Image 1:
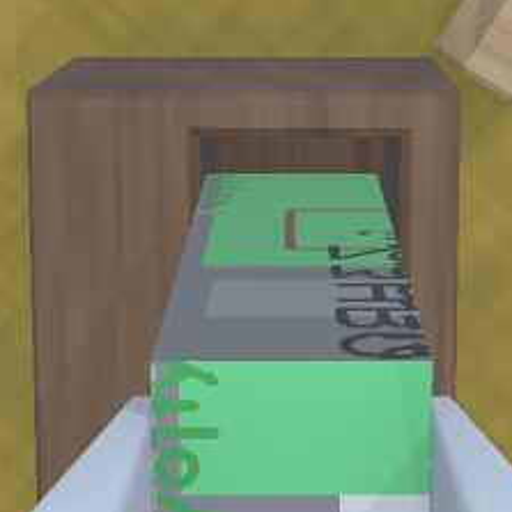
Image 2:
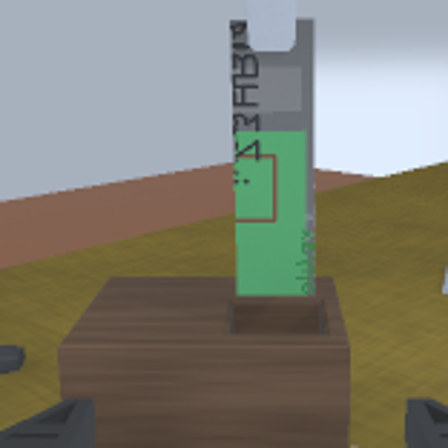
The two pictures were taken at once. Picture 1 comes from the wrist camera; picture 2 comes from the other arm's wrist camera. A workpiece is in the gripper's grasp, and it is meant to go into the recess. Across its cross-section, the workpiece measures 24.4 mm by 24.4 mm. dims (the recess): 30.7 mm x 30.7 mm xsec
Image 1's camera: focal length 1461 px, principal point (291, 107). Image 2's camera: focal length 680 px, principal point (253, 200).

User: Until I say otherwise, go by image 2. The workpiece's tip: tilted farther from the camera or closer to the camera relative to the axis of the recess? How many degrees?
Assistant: 0.4 deg farther
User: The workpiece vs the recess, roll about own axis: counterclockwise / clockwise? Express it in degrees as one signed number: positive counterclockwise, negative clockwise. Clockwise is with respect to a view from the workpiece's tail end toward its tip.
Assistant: 0.0
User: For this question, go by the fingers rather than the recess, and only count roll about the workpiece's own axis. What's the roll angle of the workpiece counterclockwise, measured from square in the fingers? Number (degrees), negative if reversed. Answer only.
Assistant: 0.0
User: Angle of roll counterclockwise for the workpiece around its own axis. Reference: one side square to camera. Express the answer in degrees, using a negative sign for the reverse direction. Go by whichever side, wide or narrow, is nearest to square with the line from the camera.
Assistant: -0.5
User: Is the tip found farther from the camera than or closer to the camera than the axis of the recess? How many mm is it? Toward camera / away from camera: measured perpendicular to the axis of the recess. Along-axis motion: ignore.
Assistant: 1 mm farther
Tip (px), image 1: (291, 255)
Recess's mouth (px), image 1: (299, 237)
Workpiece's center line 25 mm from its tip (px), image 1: (291, 302)
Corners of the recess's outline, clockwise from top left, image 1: (198, 138), (401, 138), (398, 333), (200, 333)
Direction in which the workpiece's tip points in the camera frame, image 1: [0.00, -0.15, 0.99]
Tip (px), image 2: (276, 282)
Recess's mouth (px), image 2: (276, 315)
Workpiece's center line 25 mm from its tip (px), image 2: (275, 210)
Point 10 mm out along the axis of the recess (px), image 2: (276, 287)
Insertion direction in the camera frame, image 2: [0.02, 0.98, 0.21]
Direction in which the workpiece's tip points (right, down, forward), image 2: [0.02, 0.98, 0.22]
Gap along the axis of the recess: 11 mm
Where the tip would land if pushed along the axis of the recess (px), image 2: (276, 314)
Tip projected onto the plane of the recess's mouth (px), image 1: (292, 237)
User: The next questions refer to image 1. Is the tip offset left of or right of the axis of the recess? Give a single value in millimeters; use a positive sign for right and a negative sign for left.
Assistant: -1
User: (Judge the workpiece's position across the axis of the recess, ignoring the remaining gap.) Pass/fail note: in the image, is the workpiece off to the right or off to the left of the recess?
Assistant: Off to the left
